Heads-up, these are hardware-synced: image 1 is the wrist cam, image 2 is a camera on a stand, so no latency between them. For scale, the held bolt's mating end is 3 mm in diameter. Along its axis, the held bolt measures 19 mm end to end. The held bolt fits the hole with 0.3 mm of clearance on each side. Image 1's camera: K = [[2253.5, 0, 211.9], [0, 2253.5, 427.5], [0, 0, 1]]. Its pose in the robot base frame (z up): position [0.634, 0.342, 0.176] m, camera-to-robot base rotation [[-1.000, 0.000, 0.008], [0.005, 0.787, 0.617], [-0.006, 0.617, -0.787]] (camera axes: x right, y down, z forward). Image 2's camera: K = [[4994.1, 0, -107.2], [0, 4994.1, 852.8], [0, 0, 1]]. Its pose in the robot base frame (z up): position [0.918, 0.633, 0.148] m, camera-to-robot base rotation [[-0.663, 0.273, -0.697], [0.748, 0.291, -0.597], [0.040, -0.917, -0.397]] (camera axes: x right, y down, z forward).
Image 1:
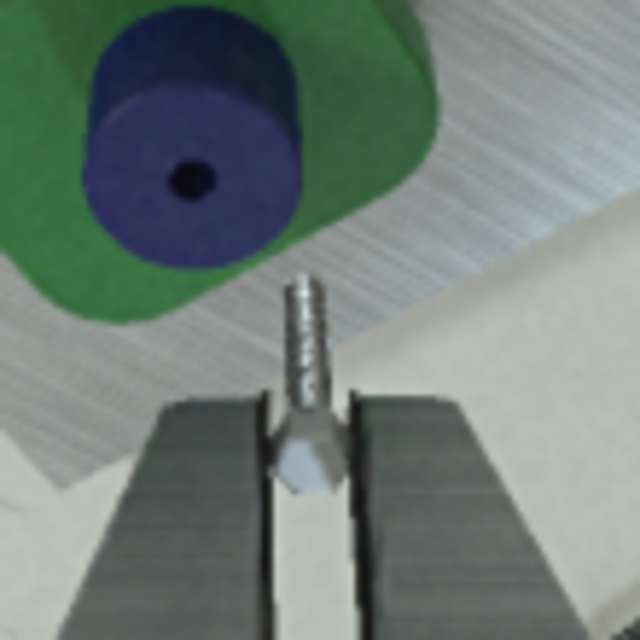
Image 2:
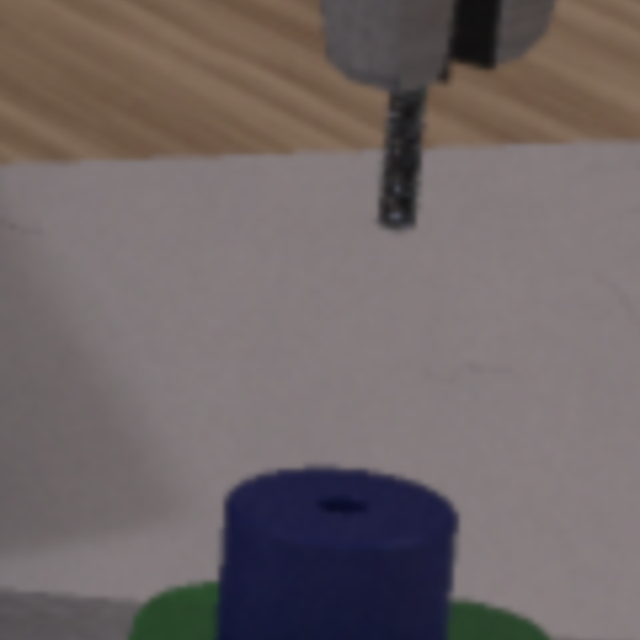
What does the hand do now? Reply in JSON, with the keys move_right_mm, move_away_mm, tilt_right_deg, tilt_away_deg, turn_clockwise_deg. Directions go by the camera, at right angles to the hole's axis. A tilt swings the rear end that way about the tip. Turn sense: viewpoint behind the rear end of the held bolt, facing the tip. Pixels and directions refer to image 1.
{"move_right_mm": -8.0, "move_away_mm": 2.7, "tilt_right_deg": 0, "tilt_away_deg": 0, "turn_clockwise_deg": 0}
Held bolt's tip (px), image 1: (304,290)
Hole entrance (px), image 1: (192,181)
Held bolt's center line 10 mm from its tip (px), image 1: (308,377)
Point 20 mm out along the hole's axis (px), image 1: (189,334)
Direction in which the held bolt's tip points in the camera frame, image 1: [0.01, -0.62, 0.79]
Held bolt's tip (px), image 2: (396,225)
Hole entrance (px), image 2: (341,504)
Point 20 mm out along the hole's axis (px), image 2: (363,237)
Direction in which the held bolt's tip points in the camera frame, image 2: [-0.04, 0.92, 0.40]
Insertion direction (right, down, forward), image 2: [-0.04, 0.92, 0.40]
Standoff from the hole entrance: 18.7 mm
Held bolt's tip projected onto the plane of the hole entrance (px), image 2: (376,470)
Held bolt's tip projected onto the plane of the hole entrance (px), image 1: (297,150)
